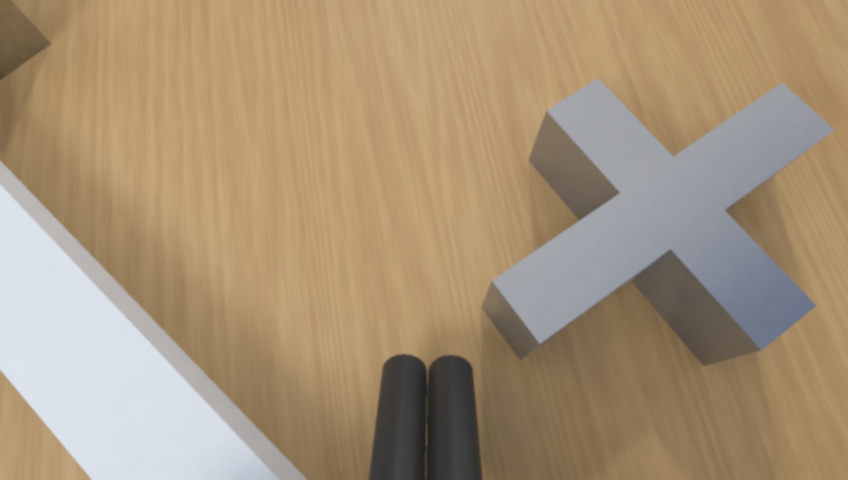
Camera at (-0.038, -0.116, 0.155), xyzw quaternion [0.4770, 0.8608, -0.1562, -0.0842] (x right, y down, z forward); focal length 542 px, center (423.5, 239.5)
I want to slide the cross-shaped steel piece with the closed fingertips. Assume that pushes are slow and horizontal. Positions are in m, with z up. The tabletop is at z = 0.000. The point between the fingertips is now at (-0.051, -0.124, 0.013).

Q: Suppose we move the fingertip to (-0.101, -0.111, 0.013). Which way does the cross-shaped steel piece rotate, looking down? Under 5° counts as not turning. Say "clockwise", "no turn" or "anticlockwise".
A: clockwise
